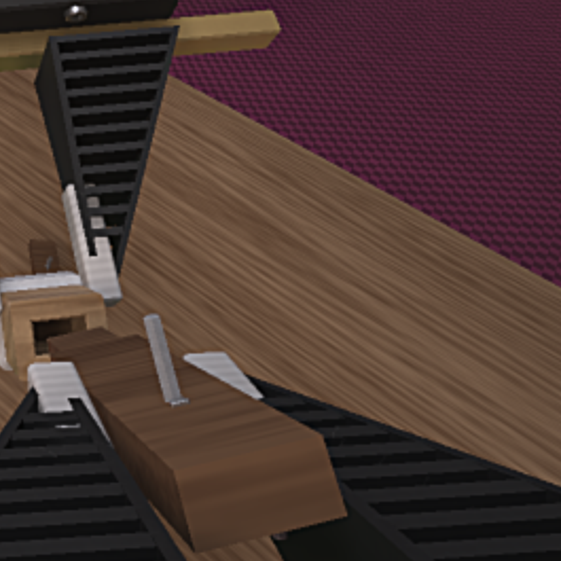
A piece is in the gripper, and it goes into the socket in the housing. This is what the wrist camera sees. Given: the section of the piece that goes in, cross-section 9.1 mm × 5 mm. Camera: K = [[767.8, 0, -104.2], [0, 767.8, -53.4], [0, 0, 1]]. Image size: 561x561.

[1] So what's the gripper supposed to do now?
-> Roll the piece 6° clockwise, as seen from its back end. Then guide it straight in.

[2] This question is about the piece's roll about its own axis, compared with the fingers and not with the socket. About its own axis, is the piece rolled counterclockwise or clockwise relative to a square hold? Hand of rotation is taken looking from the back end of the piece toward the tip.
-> counterclockwise

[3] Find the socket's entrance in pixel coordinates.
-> (61, 336)

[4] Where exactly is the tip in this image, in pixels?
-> (77, 349)

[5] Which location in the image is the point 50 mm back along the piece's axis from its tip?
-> (204, 448)

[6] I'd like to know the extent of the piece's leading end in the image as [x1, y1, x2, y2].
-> [47, 327, 107, 371]

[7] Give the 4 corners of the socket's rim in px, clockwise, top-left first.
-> (32, 322), (85, 316), (90, 350), (36, 356)

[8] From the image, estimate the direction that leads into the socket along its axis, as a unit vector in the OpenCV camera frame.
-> [-0.02, 0.30, 0.95]

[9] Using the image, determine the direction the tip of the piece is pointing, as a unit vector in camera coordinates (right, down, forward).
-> [-0.02, 0.30, 0.95]

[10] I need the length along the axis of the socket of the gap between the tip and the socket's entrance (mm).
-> 11.1 mm

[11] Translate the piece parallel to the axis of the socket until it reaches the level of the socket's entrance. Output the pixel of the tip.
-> (61, 336)

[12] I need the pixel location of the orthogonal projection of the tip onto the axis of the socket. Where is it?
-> (77, 348)

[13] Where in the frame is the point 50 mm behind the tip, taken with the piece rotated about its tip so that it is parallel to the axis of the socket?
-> (204, 448)

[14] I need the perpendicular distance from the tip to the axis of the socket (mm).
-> 0.1 mm
